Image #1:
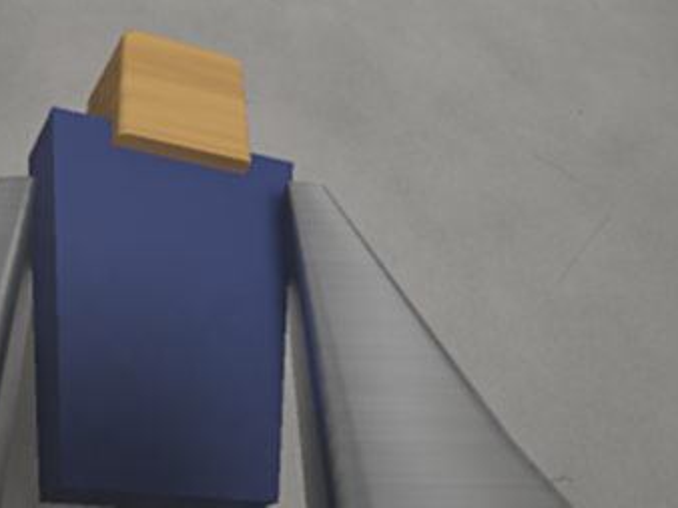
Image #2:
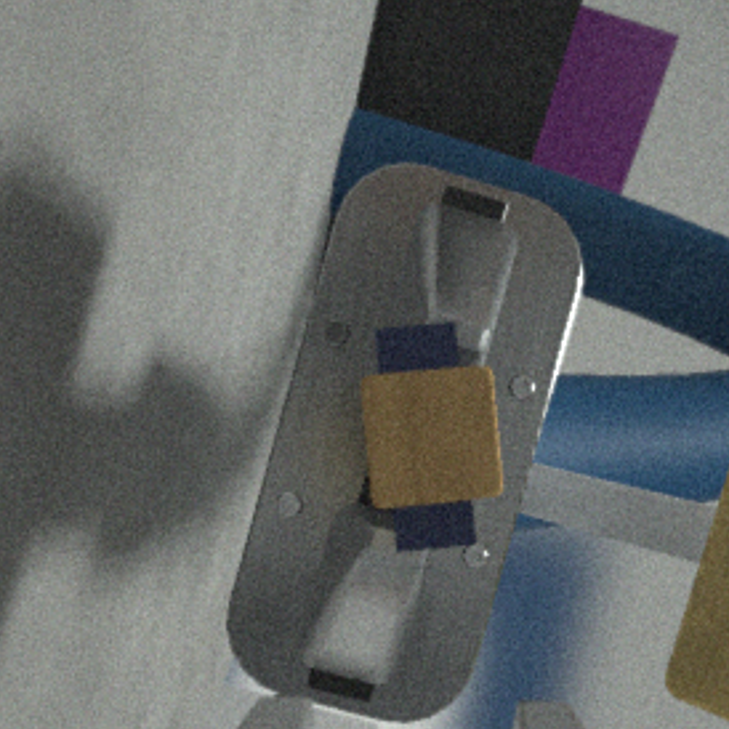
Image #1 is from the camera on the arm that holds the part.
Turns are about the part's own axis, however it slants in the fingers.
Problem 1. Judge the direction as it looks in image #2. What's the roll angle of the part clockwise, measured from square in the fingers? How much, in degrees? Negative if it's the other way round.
-21.3
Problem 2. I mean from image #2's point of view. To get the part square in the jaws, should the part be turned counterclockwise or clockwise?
clockwise
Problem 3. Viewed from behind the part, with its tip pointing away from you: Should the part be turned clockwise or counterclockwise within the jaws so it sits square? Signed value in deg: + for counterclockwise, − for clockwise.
21.3
